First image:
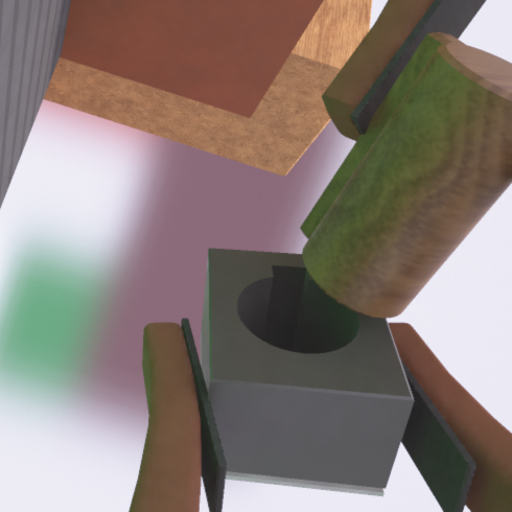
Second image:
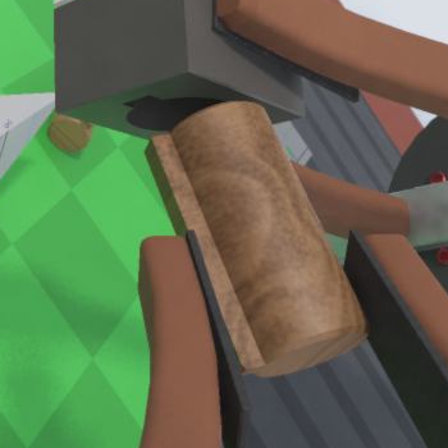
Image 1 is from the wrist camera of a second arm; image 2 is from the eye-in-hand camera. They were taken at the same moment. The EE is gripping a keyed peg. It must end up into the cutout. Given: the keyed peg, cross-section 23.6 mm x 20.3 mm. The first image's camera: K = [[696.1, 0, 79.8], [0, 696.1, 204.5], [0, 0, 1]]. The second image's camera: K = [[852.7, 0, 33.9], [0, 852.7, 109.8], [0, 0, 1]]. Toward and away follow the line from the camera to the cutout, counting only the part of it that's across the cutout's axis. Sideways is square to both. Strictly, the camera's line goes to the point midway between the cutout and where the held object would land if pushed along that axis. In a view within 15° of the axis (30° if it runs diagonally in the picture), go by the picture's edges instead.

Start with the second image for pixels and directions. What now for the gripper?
Swing the keyed peg's tail end 17 degrees left and 10 degrees farther from the camera, pivoting on its leading end. Roll it 33 degrees clockwise, as seen from its tail end. Move the keyed peg 5.5 mm left and 8.2 mm farther from the camera. Then slide it straight in.

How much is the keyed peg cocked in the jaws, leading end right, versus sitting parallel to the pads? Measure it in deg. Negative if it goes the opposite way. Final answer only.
-15
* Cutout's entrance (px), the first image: (297, 312)
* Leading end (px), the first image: (351, 279)
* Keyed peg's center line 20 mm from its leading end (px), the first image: (414, 195)
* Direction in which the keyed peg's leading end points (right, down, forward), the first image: [-0.31, 0.76, 0.56]
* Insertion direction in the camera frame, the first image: [0.02, 0.85, 0.52]
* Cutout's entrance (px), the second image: (181, 115)
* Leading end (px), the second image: (212, 129)
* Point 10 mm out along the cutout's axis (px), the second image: (184, 164)
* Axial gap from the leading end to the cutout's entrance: 5.7 mm
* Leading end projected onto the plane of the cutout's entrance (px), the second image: (209, 100)
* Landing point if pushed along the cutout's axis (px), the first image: (345, 303)

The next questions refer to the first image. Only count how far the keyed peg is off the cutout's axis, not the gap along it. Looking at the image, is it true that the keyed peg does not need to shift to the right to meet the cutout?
Yes

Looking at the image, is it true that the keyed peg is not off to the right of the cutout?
No

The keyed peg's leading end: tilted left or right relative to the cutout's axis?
Left

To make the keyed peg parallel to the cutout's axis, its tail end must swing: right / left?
Left
